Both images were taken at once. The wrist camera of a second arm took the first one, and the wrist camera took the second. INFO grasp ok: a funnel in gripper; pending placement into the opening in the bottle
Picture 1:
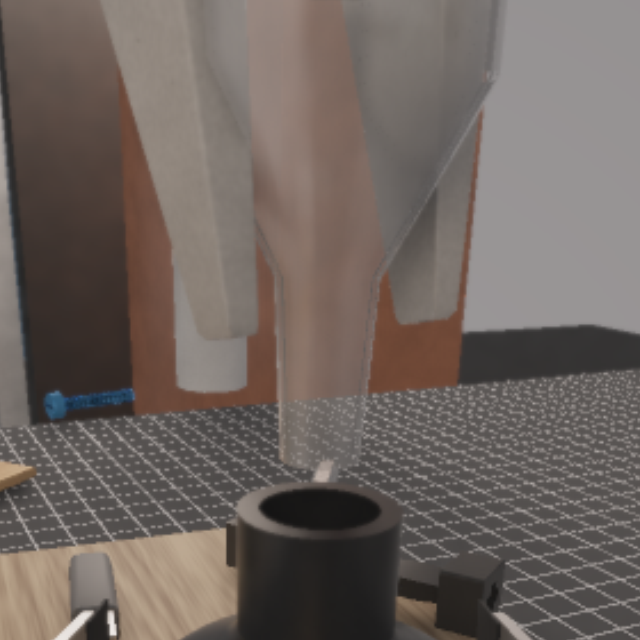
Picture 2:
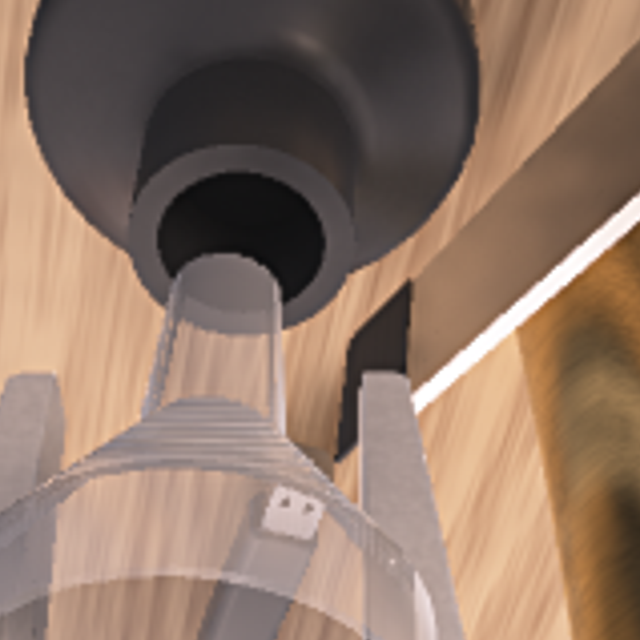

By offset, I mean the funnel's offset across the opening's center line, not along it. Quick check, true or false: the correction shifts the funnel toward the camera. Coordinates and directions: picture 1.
True
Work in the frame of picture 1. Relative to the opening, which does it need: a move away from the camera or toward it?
toward
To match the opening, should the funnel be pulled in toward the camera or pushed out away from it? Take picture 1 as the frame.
Pulled in
